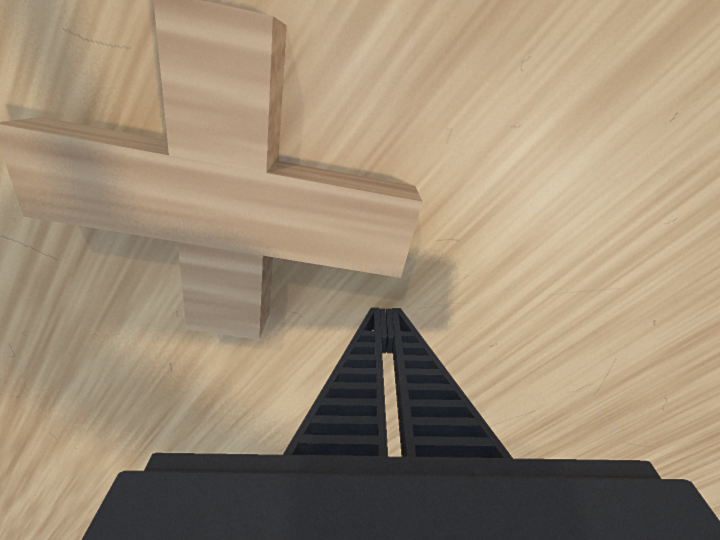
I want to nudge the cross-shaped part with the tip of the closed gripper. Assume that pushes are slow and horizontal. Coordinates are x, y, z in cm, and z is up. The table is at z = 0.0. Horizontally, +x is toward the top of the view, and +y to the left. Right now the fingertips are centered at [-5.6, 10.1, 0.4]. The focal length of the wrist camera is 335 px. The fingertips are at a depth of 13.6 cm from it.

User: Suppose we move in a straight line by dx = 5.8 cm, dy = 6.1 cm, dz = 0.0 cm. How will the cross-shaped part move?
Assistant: It slides along with almost no turn.

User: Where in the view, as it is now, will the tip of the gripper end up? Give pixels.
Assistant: [200, 172]

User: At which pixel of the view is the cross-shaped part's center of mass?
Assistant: [228, 200]

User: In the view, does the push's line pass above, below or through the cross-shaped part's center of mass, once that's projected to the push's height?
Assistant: Through it

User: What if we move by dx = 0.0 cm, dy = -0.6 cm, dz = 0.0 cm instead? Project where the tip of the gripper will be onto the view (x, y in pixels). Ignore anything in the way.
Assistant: [399, 316]
